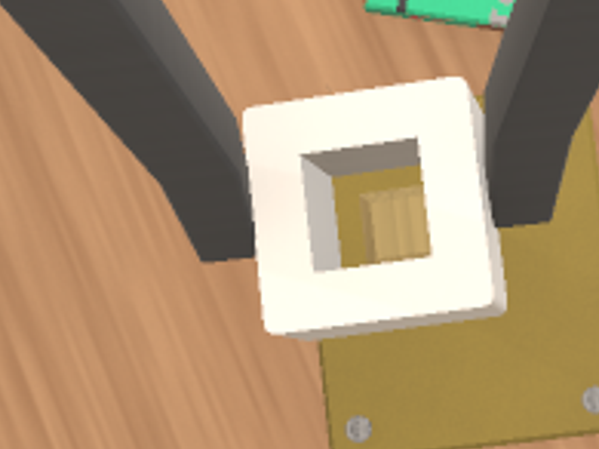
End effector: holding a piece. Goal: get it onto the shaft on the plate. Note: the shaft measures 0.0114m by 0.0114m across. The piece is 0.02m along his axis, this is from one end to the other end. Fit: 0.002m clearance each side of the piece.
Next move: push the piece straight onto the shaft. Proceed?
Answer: Yes. It's lined up and straight, so push it straight on.
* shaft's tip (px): (400, 226)
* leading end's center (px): (391, 223)
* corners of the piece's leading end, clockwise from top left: (277, 135), (482, 105), (509, 314), (300, 342)
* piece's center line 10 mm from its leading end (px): (378, 214)
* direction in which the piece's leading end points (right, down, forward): [0.14, 0.10, 0.99]
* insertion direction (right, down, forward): [0.14, 0.09, 0.99]
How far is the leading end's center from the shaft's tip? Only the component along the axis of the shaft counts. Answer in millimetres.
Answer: Can't tell exactly from nearly end-on: about 0 to 5 mm. A side view would settle it.
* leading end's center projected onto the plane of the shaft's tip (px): (391, 223)
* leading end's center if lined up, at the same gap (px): (400, 226)
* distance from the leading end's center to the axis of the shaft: 1 mm
